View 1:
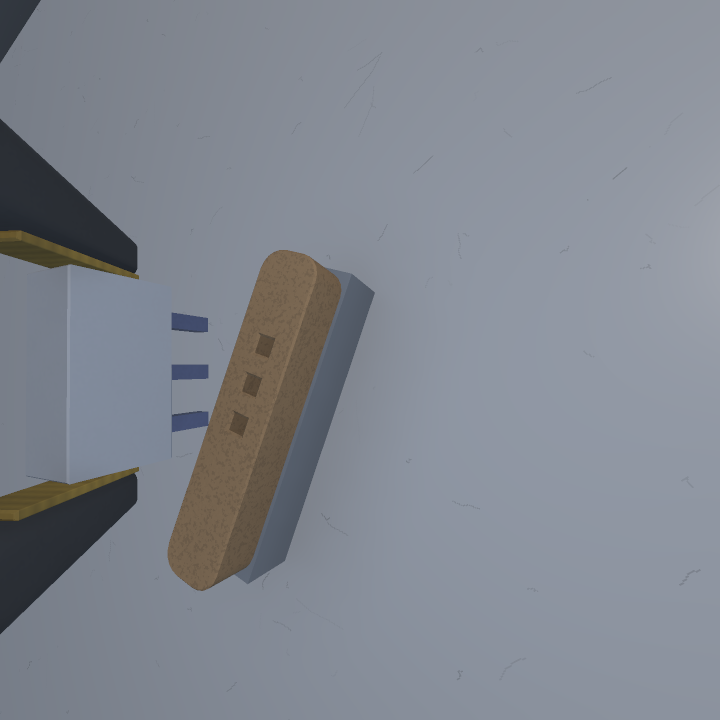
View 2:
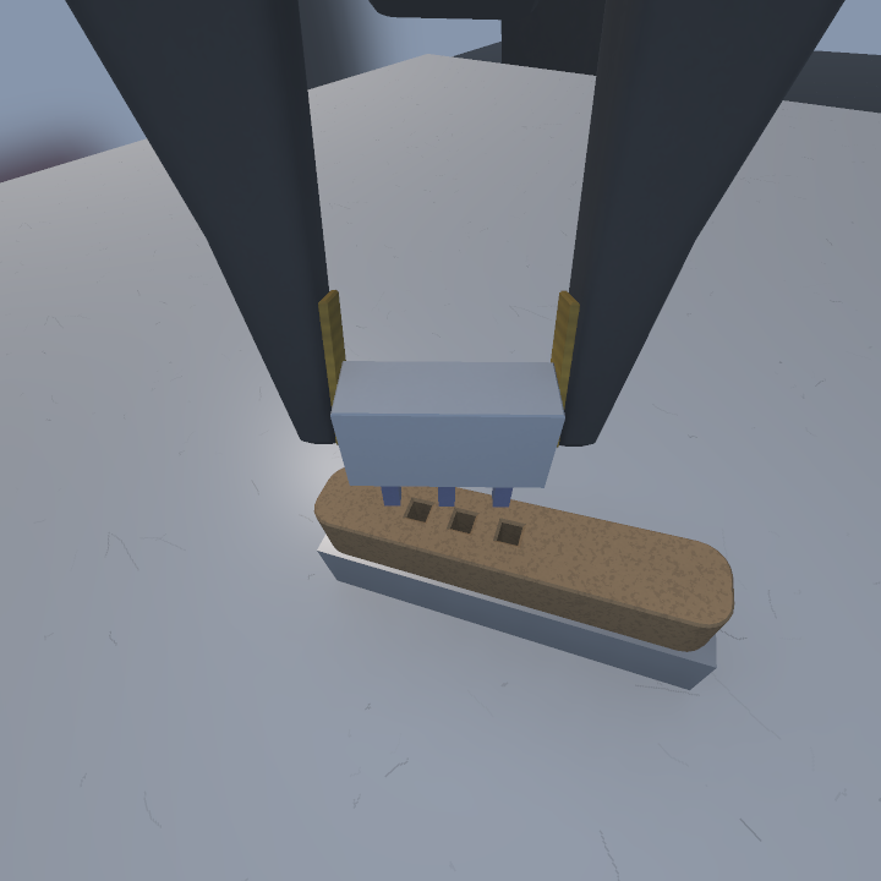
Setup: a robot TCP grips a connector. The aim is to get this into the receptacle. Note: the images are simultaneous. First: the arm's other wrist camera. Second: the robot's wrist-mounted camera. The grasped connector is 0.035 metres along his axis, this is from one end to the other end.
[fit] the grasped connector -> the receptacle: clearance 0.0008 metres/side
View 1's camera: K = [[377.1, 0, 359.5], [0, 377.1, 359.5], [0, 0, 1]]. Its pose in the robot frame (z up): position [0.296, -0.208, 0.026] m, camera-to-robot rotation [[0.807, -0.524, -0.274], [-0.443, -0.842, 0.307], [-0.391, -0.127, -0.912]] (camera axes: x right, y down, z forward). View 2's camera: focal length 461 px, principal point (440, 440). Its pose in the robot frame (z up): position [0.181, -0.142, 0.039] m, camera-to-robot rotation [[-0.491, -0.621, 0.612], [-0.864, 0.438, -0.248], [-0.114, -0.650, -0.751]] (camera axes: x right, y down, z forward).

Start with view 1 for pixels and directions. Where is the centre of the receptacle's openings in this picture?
(249, 385)
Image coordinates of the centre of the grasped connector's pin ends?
(203, 371)
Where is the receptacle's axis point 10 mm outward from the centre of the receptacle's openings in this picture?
(225, 383)
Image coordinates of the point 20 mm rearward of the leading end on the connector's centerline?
(127, 372)
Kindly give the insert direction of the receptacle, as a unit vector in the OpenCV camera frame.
[0.39, 0.13, 0.91]
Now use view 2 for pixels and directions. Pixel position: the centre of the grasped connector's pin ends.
(446, 499)
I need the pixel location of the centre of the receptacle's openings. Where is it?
(463, 520)
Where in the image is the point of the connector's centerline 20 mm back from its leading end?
(447, 442)
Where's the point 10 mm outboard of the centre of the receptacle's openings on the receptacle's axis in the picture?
(459, 498)
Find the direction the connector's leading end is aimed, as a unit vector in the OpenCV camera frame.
[0.01, 0.64, 0.77]
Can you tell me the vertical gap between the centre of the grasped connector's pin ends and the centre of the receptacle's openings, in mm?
15
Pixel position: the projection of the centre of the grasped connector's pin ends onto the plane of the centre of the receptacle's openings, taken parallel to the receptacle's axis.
(452, 532)
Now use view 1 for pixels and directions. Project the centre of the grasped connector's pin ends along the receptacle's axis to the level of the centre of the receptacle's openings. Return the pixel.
(241, 376)
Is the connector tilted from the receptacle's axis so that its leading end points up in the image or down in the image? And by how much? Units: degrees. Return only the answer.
6.3° up
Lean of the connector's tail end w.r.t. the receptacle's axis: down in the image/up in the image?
down
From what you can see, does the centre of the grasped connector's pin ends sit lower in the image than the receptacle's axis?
no
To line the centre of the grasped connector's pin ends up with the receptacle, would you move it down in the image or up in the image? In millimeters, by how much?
2 mm down
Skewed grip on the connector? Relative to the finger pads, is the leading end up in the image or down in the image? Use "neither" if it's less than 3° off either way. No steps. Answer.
neither
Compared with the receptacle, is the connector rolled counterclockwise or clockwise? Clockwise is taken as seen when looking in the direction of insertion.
counterclockwise
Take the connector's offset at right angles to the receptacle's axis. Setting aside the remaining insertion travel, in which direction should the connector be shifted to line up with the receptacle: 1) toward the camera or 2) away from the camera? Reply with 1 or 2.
1
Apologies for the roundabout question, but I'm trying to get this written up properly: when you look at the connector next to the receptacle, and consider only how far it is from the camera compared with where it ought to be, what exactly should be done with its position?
Move it closer to the camera
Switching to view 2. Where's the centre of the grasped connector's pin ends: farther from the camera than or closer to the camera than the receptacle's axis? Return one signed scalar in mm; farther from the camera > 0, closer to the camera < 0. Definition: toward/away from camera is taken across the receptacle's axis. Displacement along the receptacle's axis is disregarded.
-3
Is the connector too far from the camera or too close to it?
Too close to the camera, by 3 mm.
